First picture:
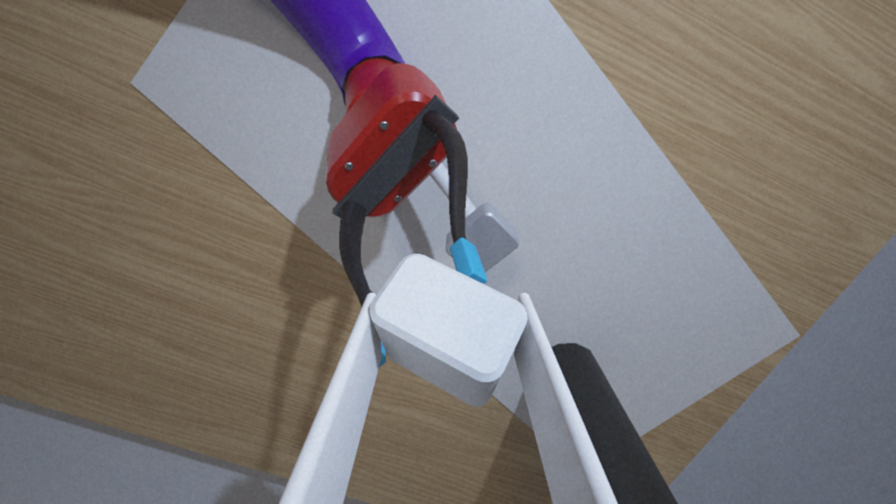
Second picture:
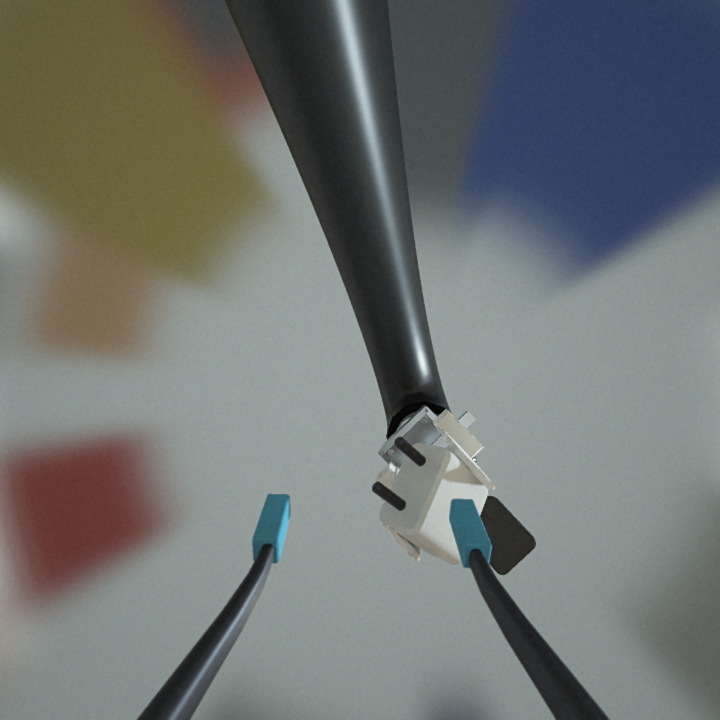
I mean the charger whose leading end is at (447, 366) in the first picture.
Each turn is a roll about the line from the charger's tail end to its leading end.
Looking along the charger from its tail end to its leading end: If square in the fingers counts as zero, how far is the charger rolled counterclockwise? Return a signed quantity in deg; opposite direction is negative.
-29
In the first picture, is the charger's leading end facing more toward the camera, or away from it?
Away
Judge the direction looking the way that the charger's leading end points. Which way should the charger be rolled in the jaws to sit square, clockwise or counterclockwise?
Counterclockwise
